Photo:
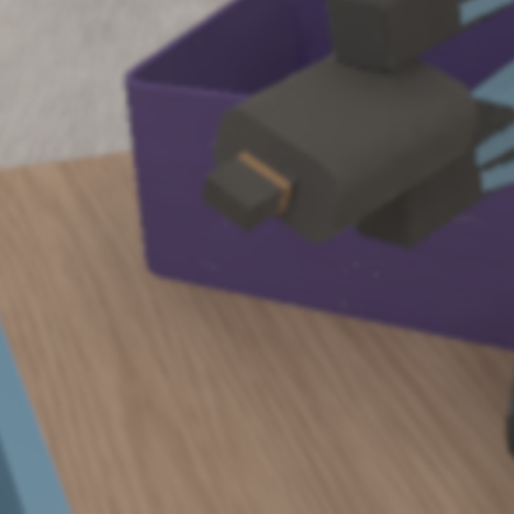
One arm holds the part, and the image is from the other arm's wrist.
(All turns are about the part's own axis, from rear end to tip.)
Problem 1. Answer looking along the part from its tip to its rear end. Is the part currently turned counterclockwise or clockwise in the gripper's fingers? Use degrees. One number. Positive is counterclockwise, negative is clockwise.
-21
